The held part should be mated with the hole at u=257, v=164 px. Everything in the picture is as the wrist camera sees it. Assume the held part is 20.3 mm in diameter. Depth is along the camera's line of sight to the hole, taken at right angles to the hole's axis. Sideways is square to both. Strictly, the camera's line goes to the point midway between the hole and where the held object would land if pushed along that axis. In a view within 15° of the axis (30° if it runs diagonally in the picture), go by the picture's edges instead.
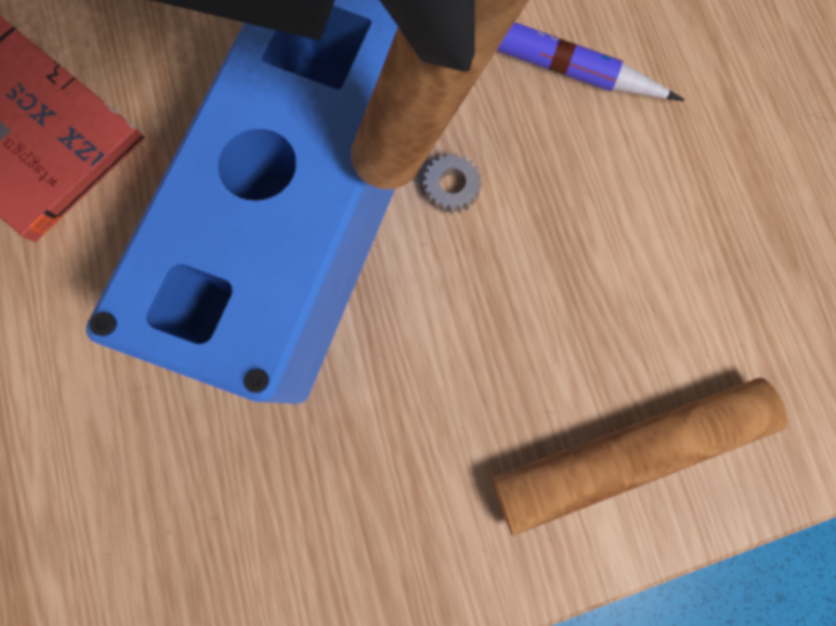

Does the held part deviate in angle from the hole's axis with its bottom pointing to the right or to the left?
Left
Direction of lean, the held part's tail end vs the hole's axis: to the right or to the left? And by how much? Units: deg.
13.2° right
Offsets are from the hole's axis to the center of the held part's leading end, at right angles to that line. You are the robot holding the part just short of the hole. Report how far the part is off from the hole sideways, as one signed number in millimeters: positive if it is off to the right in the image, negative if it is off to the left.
+35.5 mm
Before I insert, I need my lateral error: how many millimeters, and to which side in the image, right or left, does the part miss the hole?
35.5 mm, right
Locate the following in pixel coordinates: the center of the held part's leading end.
[385, 156]
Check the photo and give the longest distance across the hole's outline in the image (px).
79
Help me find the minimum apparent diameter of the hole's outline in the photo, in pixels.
71
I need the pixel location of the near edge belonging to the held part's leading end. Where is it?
[398, 188]
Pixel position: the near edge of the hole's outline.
[270, 198]
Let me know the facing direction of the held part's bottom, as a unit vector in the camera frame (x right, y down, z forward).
[-0.32, 0.30, 0.90]
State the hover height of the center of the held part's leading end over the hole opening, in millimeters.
10.2
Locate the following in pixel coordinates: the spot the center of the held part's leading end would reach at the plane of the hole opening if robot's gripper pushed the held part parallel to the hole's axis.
[387, 168]
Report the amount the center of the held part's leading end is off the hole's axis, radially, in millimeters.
38.6
